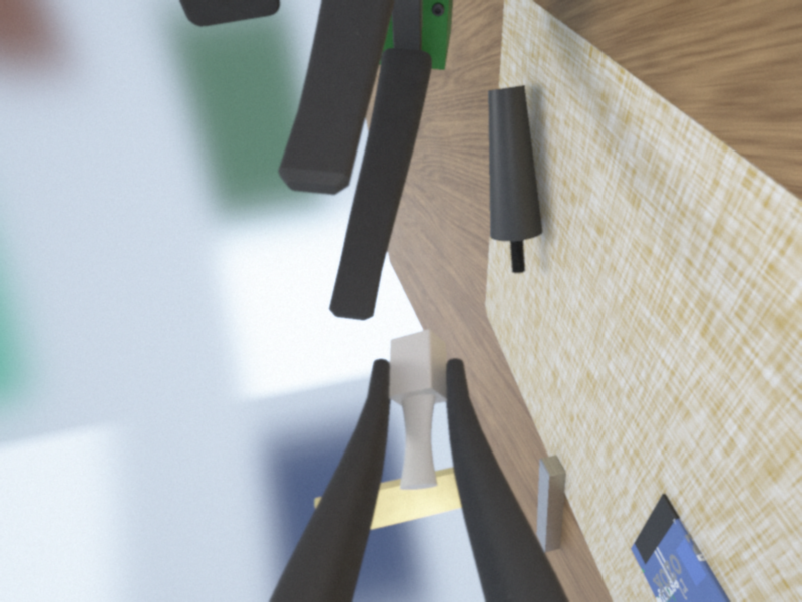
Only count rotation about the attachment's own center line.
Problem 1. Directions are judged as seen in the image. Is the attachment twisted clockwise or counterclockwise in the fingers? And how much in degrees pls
counterclockwise, 29°
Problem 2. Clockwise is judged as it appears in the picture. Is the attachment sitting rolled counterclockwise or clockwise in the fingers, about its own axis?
counterclockwise
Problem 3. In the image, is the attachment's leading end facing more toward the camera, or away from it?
away
